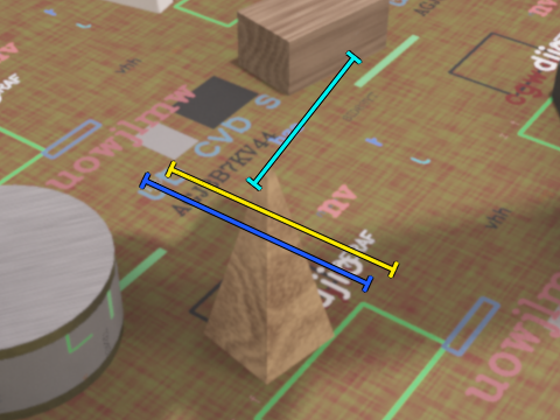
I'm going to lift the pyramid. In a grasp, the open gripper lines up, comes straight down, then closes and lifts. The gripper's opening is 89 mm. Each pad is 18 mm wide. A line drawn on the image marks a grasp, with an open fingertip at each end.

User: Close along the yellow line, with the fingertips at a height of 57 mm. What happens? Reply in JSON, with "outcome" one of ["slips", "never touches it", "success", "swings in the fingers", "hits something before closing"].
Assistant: {"outcome": "success"}
